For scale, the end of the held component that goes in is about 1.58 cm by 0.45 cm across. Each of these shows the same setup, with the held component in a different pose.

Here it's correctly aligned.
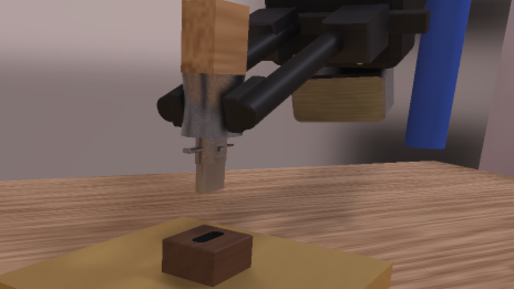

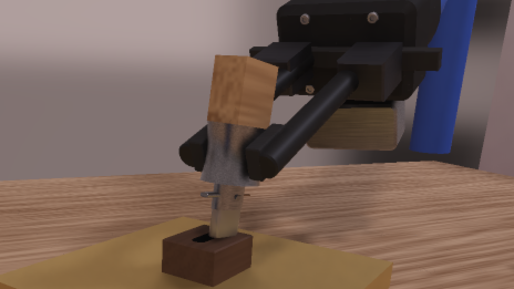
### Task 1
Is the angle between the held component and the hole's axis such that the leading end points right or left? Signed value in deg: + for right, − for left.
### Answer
-5

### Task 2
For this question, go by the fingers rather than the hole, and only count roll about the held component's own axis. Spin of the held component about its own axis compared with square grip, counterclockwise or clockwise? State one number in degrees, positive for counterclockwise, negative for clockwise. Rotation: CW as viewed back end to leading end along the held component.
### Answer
-3

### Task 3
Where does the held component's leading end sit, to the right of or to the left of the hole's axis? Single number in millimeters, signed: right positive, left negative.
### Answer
5.7
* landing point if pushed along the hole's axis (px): (222, 238)
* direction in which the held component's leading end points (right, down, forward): [-0.13, 0.97, 0.22]

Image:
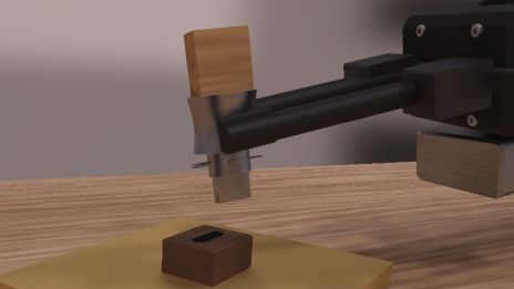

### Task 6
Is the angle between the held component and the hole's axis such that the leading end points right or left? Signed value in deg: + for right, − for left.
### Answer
9

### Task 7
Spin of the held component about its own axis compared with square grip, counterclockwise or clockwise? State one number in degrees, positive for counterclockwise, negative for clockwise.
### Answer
1

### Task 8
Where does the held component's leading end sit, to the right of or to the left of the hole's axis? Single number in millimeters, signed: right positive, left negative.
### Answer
9.4
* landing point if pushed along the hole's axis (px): (231, 227)
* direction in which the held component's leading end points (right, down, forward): [0.11, 0.95, 0.31]
